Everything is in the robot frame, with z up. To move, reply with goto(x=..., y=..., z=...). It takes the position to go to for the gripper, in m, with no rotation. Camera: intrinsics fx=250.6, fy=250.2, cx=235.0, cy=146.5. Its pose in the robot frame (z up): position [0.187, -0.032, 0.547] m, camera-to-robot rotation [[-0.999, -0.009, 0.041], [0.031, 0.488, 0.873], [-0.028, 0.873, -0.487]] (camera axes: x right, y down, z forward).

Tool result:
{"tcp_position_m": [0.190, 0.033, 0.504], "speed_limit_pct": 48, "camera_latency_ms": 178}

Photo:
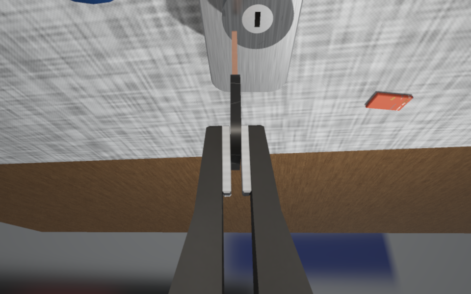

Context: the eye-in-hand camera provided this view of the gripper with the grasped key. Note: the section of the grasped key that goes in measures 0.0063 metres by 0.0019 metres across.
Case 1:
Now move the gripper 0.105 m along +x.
goto(x=0.295, y=0.033, z=0.504)
